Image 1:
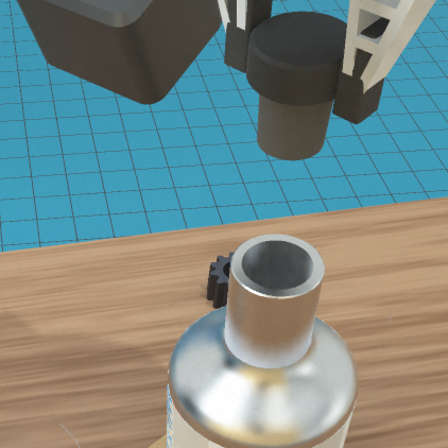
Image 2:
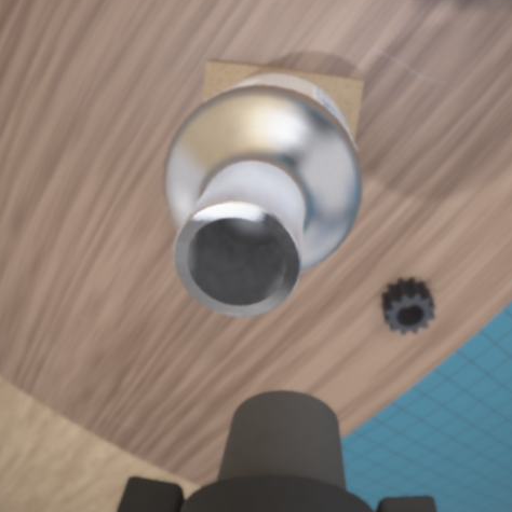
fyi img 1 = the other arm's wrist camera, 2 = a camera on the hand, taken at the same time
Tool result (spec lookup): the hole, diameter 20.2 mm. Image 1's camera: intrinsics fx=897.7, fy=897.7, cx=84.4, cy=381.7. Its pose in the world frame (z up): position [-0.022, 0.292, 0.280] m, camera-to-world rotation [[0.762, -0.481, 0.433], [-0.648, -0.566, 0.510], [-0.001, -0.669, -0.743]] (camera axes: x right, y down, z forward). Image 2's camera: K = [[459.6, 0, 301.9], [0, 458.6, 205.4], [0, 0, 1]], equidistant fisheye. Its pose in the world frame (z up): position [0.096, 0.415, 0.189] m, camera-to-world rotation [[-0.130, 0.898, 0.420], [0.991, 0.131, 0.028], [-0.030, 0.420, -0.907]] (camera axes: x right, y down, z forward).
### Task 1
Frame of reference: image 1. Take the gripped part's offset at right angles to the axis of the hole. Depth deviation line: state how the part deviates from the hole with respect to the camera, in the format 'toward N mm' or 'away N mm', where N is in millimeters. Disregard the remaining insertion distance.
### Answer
away 20.6 mm
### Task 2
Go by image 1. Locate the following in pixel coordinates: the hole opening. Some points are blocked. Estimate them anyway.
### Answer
(277, 264)
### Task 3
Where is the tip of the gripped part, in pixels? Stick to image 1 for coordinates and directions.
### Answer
(290, 140)
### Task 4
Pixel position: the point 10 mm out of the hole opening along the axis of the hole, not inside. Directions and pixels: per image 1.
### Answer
(281, 237)
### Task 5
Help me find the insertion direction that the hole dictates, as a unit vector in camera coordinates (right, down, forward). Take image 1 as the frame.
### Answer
[0.06, 0.63, 0.78]
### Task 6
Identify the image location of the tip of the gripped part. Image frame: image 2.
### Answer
(285, 427)
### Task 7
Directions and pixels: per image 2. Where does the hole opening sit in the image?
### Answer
(235, 263)
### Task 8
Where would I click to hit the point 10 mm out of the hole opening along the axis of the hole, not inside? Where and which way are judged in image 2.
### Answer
(227, 288)
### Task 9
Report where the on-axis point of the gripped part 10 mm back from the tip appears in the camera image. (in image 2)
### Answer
(282, 473)
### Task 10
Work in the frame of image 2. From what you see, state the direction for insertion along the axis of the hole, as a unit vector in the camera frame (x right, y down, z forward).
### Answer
[0.02, -0.35, 0.94]
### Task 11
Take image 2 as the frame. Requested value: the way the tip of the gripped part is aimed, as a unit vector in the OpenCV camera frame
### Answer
[0.02, -0.35, 0.94]
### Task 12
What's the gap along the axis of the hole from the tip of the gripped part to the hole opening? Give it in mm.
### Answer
27.4 mm
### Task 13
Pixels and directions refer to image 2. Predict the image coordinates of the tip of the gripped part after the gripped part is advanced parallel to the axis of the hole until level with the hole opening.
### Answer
(291, 334)
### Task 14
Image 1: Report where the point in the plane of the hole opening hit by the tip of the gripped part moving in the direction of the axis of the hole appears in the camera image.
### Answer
(279, 216)
